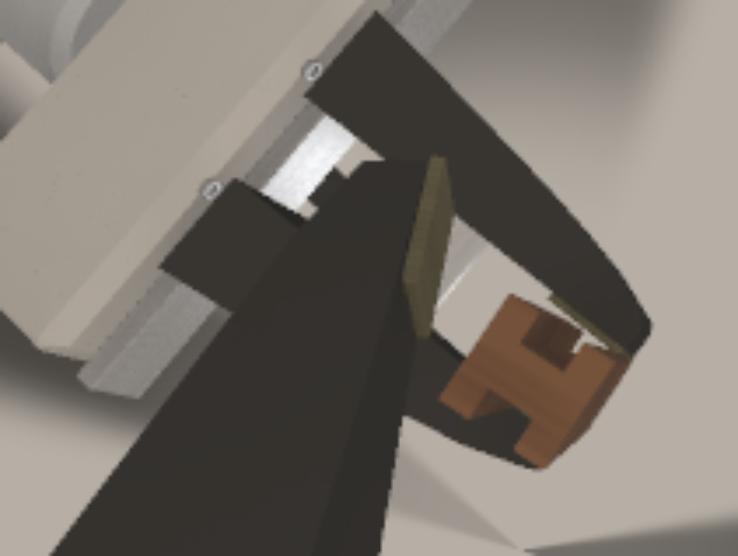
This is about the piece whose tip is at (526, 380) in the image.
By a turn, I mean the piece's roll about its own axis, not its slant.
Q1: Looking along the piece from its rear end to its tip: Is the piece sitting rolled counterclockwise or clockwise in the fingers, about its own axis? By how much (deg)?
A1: 5 degrees clockwise

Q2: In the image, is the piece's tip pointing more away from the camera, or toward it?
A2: Toward
